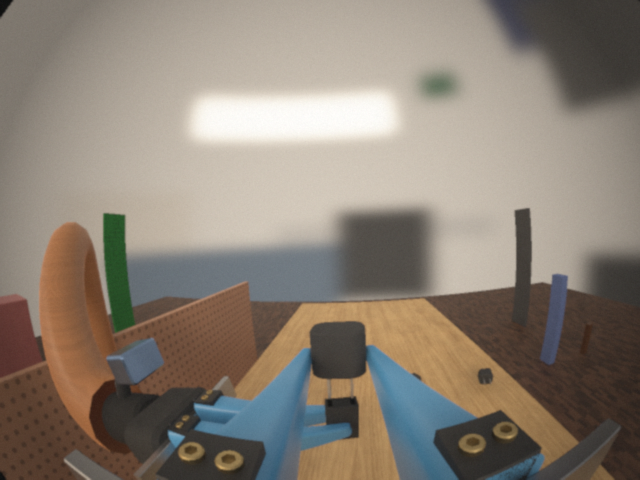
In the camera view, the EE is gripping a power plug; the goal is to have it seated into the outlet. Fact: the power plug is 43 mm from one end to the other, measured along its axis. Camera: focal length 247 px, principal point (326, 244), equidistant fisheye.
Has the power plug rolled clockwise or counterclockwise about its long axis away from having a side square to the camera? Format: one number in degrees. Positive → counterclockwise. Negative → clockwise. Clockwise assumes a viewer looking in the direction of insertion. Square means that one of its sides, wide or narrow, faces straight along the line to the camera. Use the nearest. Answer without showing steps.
-4

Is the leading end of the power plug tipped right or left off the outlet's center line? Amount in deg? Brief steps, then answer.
Leading end at (341, 396)
30 mm back along its center line: (338, 349)
If it were straight, that would be at (339, 350)
The difference has a component of 0.7 px left
At about 1.87 px/mm, that's 0.7 / 1.87 = 0.4 mm
Its rear end leans asin(0.4 / 30) = 1° that way, so its leading end points right
=> Right, 1°

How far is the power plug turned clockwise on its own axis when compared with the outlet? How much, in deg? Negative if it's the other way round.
9

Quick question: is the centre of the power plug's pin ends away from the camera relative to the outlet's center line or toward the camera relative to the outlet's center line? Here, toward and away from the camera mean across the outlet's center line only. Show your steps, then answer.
Leading end at (341, 396), outlet at (341, 402)
Gap along the axis ≈ 1.6 mm
Pushed straight in, it lands at (341, 398)
Its miss has a component of 3.7 px away from the camera
Scale that way ≈ 0.95 px/mm
Offset = 3.7 / 0.95 = 3.9 mm
=> Away

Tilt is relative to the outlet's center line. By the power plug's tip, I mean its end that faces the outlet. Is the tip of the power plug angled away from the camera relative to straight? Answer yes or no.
no

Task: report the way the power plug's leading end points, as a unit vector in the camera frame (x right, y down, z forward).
[0.06, 1.00, -0.07]

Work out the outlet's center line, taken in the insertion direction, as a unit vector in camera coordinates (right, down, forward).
[0.05, 1.00, -0.02]

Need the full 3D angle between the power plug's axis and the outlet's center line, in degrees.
3°
